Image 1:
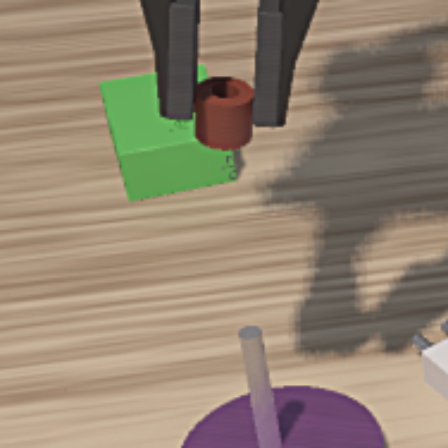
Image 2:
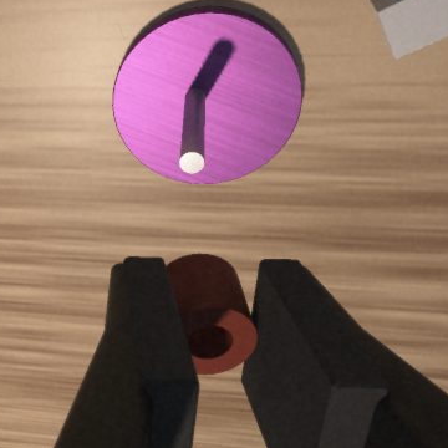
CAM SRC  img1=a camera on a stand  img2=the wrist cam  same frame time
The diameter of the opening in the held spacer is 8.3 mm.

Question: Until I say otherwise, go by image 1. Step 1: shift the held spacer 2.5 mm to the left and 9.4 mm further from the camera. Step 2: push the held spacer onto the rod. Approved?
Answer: No. That move goes the wrong way. Swing the held spacer's tail end 10 deg to the left, pivoting on its leading end. Shift the held spacer 2.5 mm to the left and 9.4 mm nearer to the camera. Then push it straight on.
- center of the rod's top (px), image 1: (250, 332)
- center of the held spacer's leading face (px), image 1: (223, 135)
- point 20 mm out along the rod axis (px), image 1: (240, 280)
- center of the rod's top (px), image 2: (191, 162)
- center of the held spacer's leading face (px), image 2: (195, 286)
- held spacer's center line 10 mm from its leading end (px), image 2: (204, 321)
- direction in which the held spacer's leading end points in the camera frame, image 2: [0.02, -0.57, 0.82]
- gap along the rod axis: 66.0 mm
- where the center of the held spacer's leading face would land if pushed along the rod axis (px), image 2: (200, 133)
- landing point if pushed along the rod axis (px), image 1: (254, 312)
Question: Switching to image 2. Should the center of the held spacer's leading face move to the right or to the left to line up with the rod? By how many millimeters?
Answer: 2.0 mm left
